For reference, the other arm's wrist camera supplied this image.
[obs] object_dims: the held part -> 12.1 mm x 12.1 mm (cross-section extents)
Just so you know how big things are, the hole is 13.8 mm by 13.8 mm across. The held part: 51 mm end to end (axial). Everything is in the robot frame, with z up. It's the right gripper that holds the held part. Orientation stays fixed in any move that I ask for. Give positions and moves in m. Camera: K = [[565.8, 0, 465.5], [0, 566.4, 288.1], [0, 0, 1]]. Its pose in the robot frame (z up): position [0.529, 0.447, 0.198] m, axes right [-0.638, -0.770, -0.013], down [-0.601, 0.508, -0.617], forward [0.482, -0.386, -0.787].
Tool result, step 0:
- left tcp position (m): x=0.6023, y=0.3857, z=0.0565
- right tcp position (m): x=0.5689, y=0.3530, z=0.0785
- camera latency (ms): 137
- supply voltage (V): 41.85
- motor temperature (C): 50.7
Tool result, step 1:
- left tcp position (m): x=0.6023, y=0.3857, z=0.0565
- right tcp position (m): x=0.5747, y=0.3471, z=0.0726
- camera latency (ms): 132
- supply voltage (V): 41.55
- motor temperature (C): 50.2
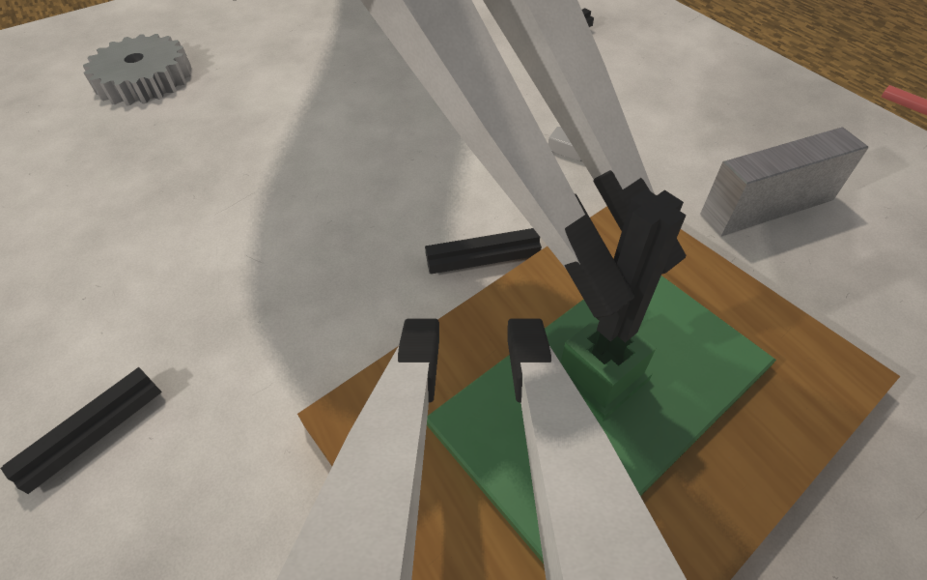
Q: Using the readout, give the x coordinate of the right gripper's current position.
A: 0.5747
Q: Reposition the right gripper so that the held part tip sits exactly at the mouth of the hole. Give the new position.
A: x=0.5747, y=0.3464, z=0.0601
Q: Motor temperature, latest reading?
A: 50.2 C
